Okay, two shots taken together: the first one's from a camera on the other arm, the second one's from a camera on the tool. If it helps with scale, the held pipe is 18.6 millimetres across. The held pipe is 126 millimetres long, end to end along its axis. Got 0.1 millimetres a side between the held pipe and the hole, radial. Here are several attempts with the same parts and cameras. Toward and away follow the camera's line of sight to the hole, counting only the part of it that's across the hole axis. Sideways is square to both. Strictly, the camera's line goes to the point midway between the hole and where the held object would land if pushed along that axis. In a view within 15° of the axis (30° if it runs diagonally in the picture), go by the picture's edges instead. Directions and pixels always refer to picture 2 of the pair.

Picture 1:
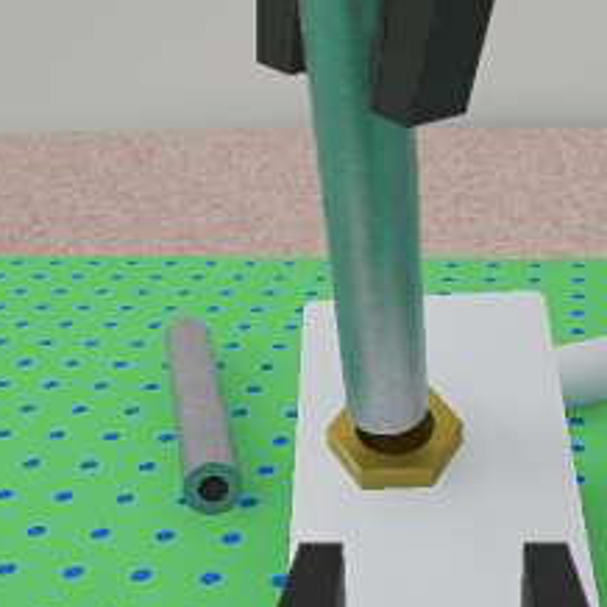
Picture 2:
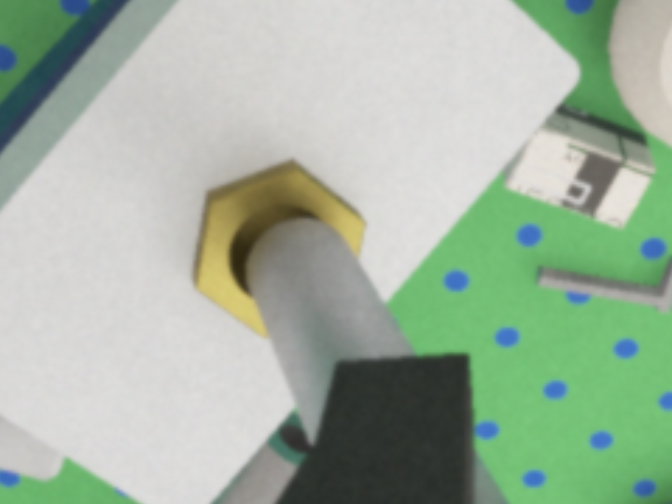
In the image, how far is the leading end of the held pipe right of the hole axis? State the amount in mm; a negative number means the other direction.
+1.8

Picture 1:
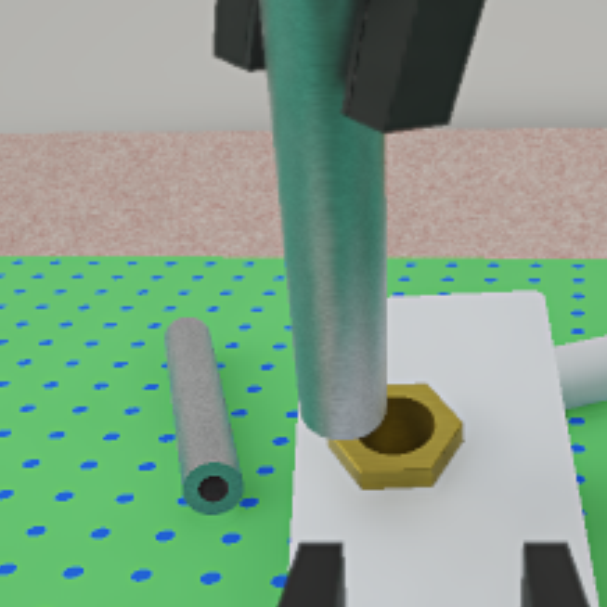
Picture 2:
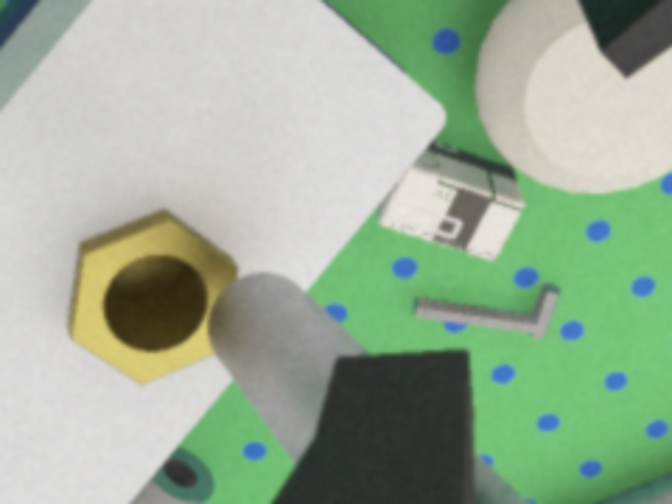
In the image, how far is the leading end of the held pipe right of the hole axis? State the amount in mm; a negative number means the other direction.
+14.4

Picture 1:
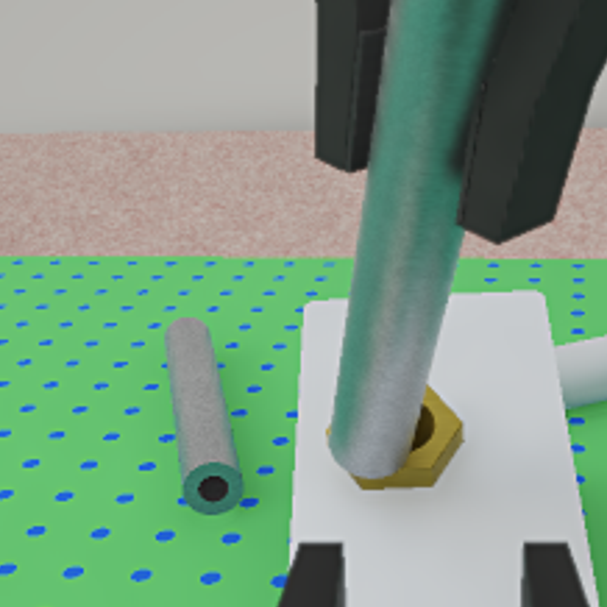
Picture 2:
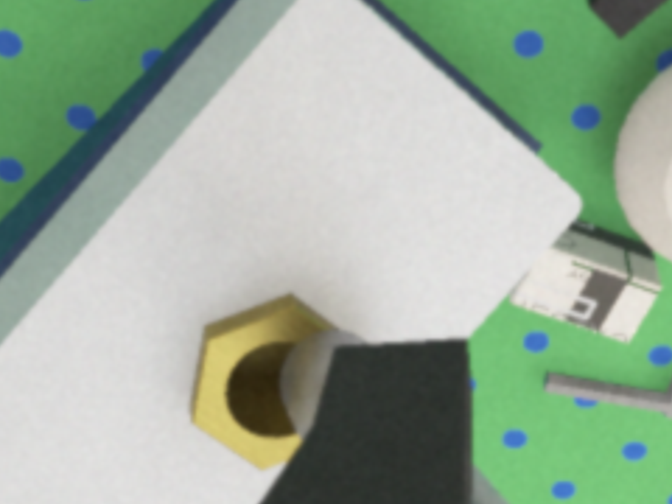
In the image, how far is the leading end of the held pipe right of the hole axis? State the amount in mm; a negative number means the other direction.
+9.5

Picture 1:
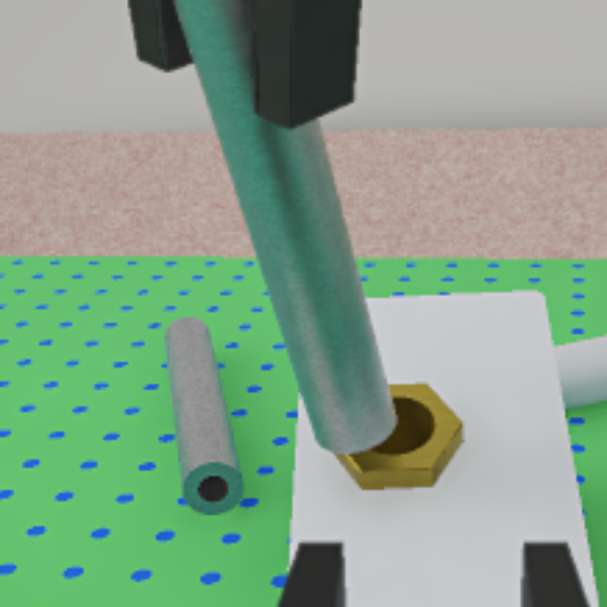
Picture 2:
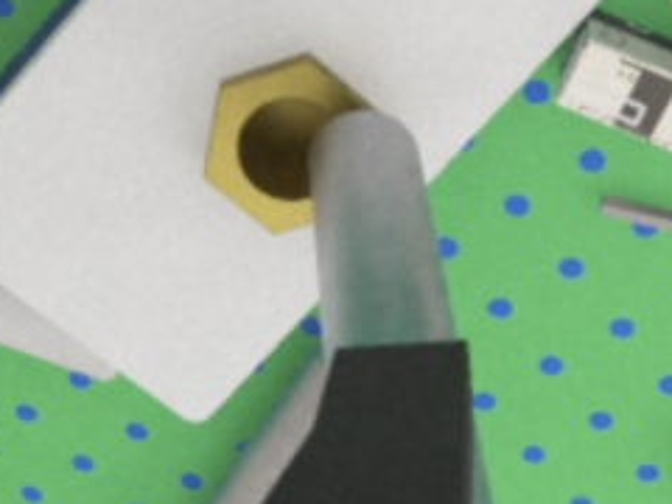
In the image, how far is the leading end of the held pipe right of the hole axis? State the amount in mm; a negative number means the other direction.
+12.0

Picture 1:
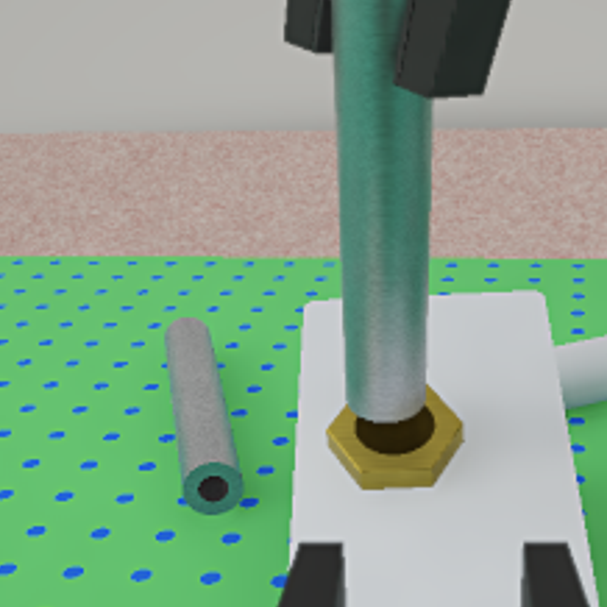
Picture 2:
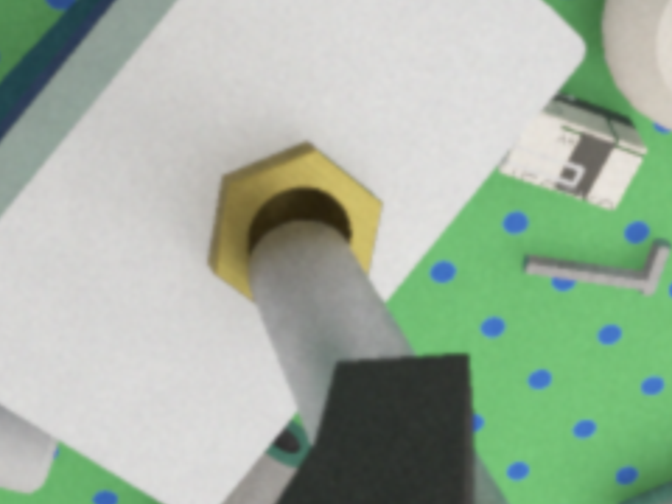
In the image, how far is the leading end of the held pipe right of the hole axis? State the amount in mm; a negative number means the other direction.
-1.5
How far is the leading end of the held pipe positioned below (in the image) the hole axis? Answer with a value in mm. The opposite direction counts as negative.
+4.2
